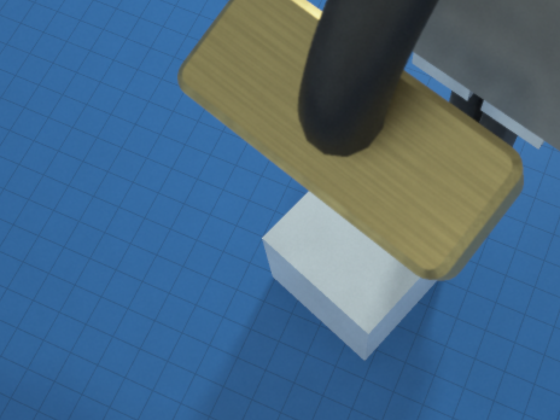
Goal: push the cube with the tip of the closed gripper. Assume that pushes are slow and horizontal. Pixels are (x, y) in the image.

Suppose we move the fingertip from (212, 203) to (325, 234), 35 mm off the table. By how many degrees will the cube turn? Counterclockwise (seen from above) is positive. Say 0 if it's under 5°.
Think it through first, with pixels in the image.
In the image, it goes mostly right.
The center of mass is at (361, 254). Projected to the push's height, it's at (362, 245).
The push's line passes through the center of mass.
Pushing right, through the center of mass, slides it with almost no turn.
Answer: 0
